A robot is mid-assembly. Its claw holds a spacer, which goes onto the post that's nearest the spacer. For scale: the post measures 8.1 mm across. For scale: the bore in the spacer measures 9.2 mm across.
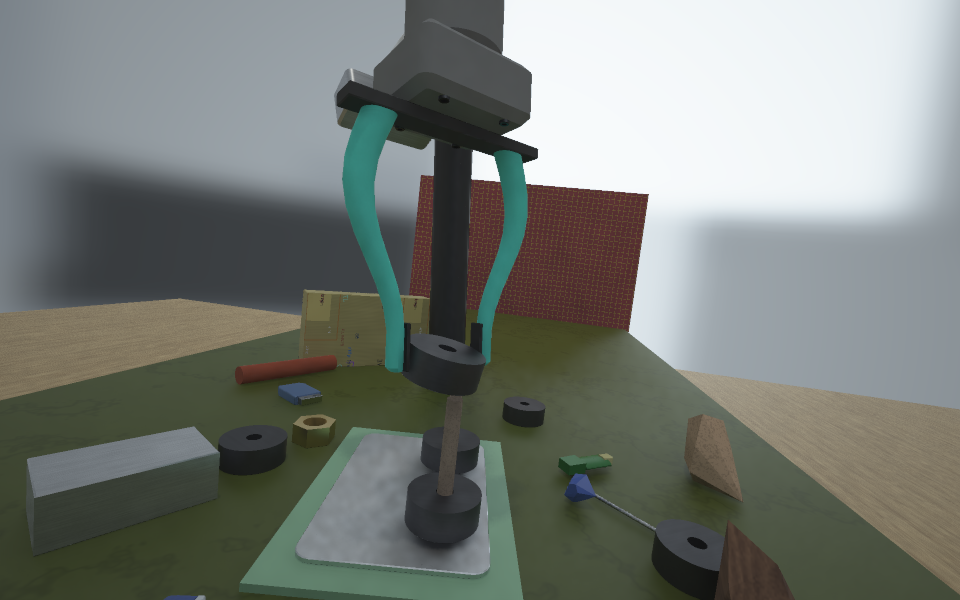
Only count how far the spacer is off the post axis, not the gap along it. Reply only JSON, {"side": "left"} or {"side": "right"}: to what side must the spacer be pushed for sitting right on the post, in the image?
{"side": "right"}

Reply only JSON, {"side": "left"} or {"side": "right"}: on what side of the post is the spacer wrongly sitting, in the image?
{"side": "left"}

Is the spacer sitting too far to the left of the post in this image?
Yes

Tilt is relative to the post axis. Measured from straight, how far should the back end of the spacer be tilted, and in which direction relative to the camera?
3°, away from the camera

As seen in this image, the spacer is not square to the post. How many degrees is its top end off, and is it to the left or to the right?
11 degrees, to the right

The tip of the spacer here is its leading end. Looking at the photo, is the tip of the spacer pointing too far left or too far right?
It's pointing too far left.

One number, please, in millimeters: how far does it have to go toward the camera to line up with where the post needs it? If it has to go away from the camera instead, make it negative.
-9.6 mm

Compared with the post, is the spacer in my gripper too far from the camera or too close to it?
It's too close to the camera.

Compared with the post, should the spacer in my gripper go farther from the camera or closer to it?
It should go farther from the camera.
